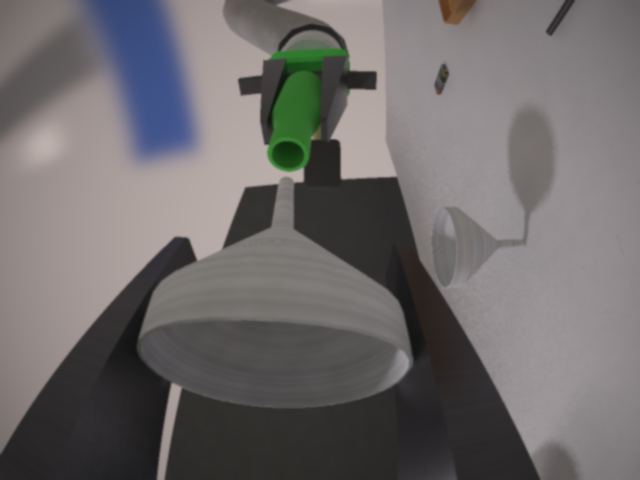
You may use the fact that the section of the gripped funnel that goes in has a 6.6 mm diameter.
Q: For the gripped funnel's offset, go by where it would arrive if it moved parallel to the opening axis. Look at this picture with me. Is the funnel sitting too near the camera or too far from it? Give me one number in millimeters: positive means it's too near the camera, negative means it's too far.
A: +1.0 mm
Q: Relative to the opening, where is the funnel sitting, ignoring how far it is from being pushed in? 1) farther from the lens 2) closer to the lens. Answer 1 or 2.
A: 2
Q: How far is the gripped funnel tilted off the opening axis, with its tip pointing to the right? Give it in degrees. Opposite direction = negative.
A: -3.1
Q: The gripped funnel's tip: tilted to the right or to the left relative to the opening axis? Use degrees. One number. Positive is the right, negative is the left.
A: -3.1
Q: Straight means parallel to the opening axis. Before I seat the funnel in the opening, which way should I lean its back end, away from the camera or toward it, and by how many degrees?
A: Away from the camera, by 4.2 degrees.
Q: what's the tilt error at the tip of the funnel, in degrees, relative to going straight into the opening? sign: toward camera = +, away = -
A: -4.2°
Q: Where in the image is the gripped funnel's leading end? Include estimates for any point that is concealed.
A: (286, 182)
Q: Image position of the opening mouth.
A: (287, 155)
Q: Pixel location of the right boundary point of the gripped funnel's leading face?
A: (293, 184)
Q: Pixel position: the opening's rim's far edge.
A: (285, 168)
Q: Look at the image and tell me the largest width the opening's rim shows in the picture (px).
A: 33 px
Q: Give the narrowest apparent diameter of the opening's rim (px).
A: 27 px
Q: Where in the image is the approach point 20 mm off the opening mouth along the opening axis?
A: (281, 184)
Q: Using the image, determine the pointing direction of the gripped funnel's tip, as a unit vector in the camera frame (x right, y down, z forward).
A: [-0.04, -0.71, 0.70]
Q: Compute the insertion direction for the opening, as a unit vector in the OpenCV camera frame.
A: [0.03, -0.75, 0.66]
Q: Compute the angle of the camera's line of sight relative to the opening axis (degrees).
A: 32.7°
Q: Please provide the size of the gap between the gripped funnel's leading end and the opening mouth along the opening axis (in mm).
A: 19.7 mm
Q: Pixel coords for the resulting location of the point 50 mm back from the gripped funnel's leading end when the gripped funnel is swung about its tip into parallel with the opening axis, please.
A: (264, 310)
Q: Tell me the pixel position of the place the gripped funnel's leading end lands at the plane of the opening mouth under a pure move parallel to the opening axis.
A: (292, 153)
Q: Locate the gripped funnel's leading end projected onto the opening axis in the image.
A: (281, 184)
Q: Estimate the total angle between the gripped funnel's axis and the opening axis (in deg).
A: 5.3°
